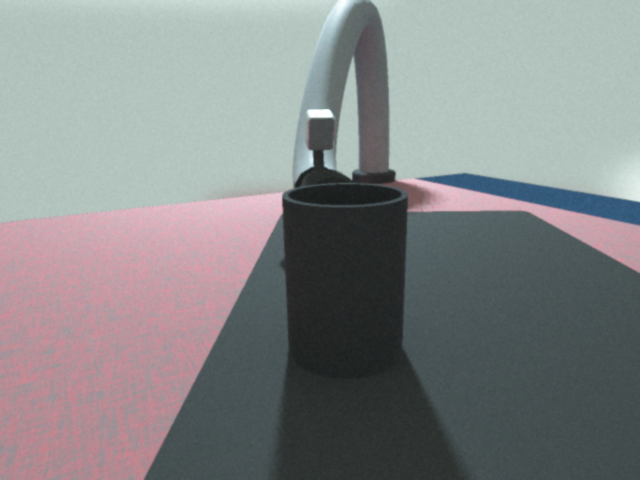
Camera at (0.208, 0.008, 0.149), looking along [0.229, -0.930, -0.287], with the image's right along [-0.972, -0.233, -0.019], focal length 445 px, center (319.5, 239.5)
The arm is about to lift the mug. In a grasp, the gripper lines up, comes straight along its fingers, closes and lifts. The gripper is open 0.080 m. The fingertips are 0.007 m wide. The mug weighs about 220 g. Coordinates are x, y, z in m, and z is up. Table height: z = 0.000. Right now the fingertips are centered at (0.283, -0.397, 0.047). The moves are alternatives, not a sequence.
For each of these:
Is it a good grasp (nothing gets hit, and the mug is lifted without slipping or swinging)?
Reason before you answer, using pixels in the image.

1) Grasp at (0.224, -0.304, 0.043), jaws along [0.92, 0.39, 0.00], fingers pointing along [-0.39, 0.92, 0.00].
Open fingertips: (348, 261) and (453, 253)
Their height above the table: 0.043 m
Way in: a finger hits the mug at (338, 256).
Answer: No.

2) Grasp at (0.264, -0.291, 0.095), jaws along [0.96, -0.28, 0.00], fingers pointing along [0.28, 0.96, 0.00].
Open fingertips: (295, 184) and (399, 193)
Their height above the table: 0.095 m
Way in: clear.
Between the pads: nothing. They close 0.003 m to the side of it.
Answer: No.

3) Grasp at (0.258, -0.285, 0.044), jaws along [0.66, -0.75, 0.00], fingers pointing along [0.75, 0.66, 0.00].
Open fingertips: (324, 246) and (384, 279)
Their height above the table: 0.044 m
Way in: a finger hits the mug at (398, 272).
Answer: No.
